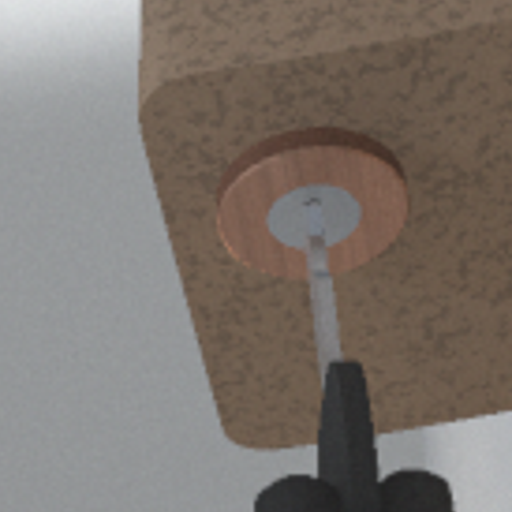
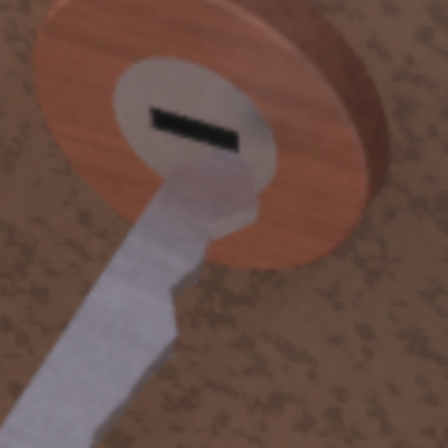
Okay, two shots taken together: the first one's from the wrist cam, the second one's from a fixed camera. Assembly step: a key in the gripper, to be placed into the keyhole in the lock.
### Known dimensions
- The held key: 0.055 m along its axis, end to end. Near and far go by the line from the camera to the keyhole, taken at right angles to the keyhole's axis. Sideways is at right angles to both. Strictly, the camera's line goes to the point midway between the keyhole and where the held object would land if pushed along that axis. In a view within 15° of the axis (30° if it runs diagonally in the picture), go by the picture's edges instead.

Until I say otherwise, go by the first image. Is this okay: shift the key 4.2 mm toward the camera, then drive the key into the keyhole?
No. That move goes the wrong way. Twist the key 11° counterclockwise, as seen from its rear end. Move the key 4.2 mm away from the camera. Then slide it straight in.
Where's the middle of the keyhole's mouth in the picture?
(314, 217)
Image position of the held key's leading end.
(310, 207)
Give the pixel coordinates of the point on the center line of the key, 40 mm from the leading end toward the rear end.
(343, 458)
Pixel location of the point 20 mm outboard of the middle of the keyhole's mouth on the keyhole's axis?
(329, 330)
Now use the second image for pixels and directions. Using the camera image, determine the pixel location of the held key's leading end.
(235, 164)
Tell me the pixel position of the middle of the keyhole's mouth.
(194, 129)
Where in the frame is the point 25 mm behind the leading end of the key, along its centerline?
(63, 431)
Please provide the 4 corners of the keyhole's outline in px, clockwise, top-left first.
(149, 105), (238, 131), (240, 153), (152, 127)
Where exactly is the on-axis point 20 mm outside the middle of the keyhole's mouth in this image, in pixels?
(58, 334)
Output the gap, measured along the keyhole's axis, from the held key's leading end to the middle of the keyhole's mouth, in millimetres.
2.1 mm
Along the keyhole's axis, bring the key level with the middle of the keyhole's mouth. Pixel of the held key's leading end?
(249, 143)
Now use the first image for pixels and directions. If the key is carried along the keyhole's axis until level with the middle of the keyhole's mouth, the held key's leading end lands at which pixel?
(309, 196)
